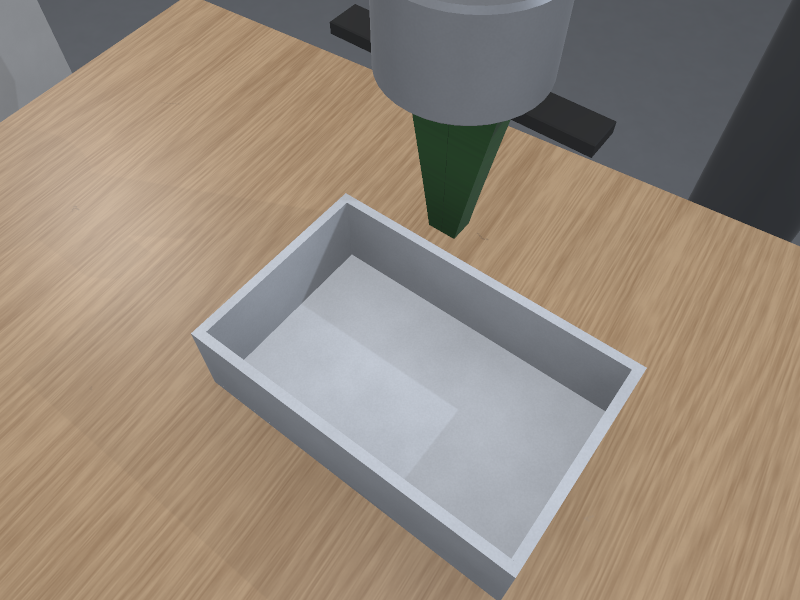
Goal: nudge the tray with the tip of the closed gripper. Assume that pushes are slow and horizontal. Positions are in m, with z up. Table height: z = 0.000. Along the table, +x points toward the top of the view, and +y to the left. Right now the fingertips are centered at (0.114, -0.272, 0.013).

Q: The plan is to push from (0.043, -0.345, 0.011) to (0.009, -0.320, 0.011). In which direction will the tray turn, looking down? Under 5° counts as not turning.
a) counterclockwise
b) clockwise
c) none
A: b
